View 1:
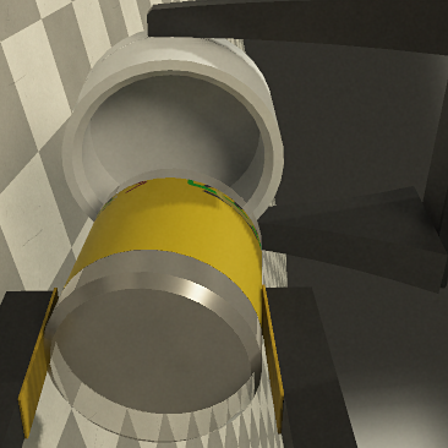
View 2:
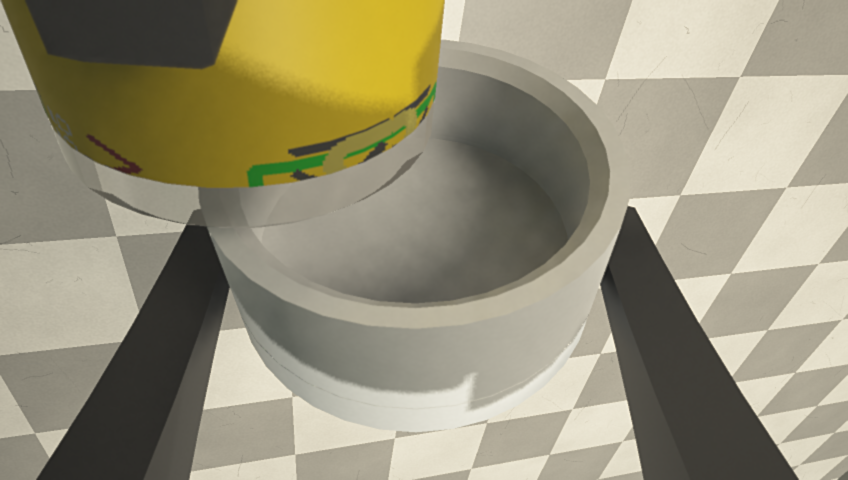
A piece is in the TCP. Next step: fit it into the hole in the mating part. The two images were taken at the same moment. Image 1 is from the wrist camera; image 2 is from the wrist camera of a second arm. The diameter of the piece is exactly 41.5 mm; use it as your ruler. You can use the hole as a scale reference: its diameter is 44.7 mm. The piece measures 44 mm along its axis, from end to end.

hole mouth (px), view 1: (173,164)
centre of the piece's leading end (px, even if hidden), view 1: (178,239)
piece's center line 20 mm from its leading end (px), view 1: (167,289)
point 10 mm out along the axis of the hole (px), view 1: (171,186)
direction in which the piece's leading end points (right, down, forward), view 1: [0.08, -0.43, 0.90]
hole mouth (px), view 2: (414,150)
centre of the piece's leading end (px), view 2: (257,122)
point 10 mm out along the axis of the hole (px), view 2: (413,82)
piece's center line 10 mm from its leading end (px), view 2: (247,42)
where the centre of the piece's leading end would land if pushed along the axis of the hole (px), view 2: (266,156)
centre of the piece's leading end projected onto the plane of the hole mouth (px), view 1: (178,226)

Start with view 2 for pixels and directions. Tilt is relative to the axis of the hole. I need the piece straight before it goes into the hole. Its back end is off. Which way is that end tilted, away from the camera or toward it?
Away from the camera.

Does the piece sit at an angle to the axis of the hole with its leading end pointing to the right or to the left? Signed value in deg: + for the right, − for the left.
-5

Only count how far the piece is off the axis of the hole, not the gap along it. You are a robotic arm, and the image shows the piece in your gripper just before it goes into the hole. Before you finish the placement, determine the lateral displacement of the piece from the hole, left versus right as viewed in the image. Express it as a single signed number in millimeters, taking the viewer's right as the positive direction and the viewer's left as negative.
-18.5 mm

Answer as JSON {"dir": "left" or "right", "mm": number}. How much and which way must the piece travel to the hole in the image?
{"dir": "right", "mm": 18.5}

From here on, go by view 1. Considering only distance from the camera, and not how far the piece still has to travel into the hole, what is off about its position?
It is too far from the camera

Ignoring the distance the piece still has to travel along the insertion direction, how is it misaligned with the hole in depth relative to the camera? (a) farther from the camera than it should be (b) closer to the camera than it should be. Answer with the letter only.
a
